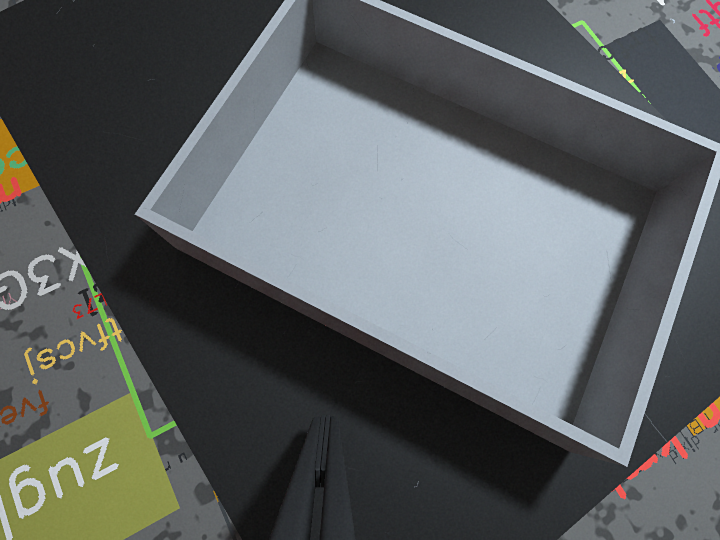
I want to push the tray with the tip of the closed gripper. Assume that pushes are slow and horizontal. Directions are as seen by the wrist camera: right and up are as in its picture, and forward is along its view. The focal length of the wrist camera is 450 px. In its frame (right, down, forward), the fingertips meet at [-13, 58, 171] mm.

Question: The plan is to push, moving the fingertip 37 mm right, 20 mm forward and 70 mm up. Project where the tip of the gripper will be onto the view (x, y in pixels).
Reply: [416, 241]

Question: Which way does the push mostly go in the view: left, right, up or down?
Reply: up

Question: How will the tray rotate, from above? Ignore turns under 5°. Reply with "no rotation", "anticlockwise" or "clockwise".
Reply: no rotation

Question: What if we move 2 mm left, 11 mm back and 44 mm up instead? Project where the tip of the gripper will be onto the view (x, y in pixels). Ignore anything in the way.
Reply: [319, 309]

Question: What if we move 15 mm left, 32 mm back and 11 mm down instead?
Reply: [270, 492]

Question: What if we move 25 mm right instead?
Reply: [391, 422]

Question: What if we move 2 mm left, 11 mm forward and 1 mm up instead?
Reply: [323, 410]

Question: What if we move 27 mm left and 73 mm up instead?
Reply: [254, 231]

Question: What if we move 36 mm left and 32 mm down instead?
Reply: [230, 506]
